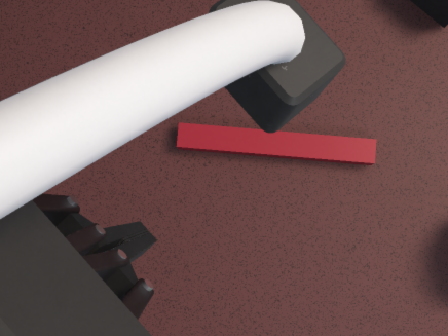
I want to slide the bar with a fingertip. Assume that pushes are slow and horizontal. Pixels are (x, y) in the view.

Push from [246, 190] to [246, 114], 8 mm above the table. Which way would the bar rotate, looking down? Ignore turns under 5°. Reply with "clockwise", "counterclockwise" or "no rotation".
clockwise
